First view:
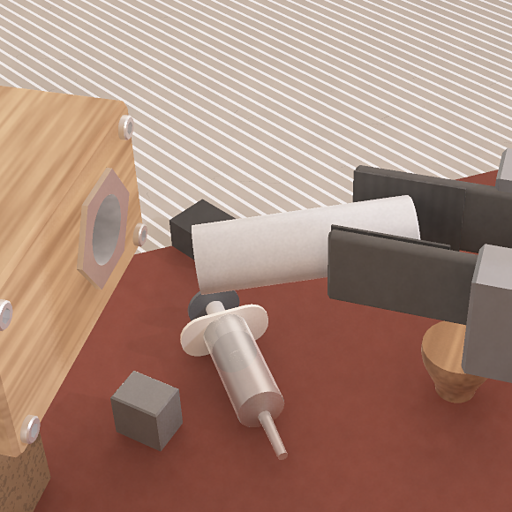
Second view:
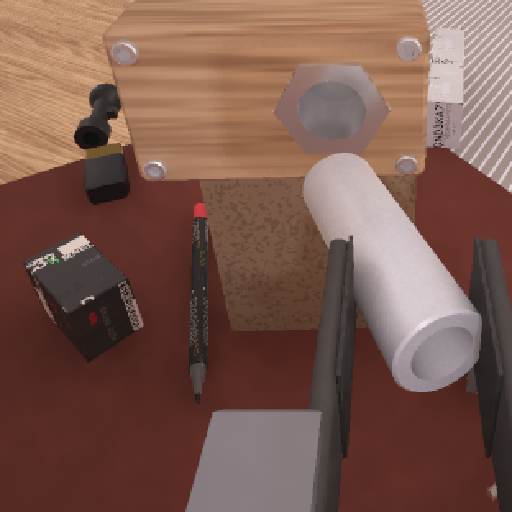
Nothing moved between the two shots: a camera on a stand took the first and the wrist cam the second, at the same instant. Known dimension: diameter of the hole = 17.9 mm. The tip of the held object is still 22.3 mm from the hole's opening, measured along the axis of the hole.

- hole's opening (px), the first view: (107, 229)
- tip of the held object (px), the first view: (196, 260)
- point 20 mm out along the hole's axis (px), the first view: (183, 241)
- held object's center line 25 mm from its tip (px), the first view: (296, 246)
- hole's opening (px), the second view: (331, 111)
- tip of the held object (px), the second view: (338, 185)
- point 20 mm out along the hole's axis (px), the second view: (327, 154)
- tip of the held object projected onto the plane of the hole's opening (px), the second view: (341, 134)
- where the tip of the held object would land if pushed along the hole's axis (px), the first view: (113, 246)
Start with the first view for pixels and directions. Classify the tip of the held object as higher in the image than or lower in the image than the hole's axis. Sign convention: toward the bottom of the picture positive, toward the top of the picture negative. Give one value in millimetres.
3.9
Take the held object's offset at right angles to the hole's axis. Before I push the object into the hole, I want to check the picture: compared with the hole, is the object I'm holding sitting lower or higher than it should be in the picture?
lower
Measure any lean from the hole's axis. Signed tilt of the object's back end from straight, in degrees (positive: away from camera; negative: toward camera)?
+12.5°
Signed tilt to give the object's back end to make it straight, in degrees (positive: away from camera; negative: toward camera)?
-12.5°
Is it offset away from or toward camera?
Away
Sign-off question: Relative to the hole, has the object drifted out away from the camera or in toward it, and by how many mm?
Out away from the camera, 6.5 mm
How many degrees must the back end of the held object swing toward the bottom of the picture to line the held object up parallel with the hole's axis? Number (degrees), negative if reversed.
17.0
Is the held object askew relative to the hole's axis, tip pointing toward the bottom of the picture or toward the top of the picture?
down
